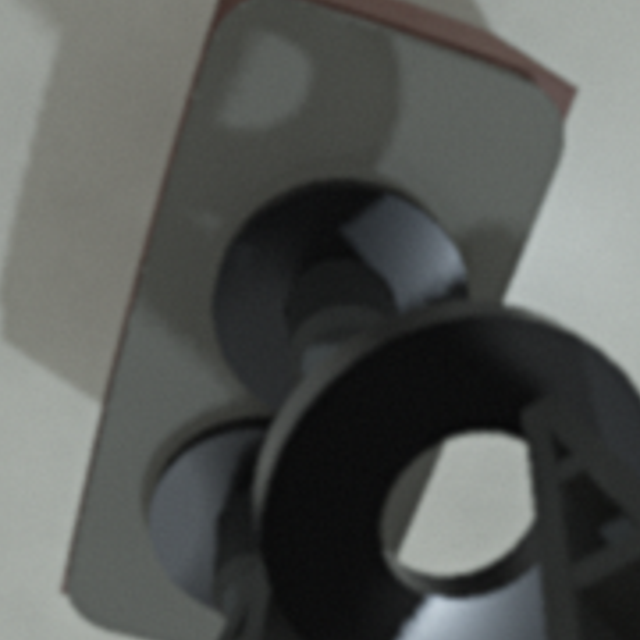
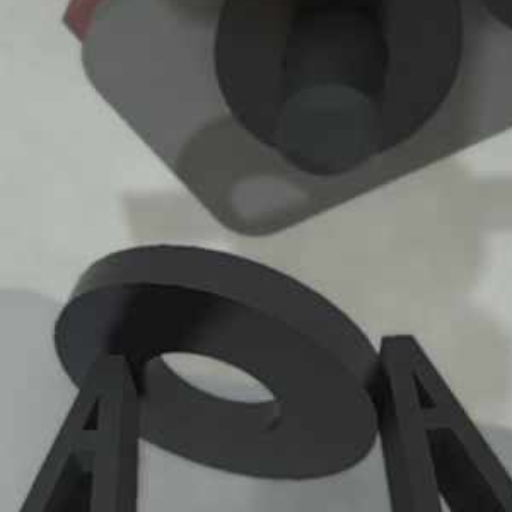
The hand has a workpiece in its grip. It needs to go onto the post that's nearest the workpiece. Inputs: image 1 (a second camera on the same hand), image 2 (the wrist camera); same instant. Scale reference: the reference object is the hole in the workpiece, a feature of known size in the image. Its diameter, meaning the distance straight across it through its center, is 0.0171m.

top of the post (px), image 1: (347,367)
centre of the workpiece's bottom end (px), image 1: (457,496)
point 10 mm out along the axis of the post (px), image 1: (351,401)
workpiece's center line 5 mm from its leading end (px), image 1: (472,519)
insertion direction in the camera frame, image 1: [-0.12, -0.35, 0.93]
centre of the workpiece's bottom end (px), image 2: (223,361)
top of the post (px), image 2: (327,142)
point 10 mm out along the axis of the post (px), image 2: (322,189)
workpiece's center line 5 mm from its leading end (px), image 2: (210,395)
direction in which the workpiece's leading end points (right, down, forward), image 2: [0.32, -0.84, 0.44]
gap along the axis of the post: 41.4 mm
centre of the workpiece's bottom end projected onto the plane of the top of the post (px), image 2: (259,135)
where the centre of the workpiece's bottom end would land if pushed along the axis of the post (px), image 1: (411,328)
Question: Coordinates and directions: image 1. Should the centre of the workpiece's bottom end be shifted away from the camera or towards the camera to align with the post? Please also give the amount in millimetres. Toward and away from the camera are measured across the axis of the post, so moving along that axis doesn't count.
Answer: away, 3.8 mm
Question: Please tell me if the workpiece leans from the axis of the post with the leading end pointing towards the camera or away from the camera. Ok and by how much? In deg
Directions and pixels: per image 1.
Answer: away, 6°
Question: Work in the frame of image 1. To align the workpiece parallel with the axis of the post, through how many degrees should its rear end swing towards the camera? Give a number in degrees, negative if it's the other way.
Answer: -6
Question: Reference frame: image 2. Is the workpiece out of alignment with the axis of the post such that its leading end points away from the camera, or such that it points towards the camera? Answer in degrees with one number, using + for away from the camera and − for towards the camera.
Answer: -2
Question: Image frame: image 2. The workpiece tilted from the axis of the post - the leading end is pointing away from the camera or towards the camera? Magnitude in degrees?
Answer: towards, 2°
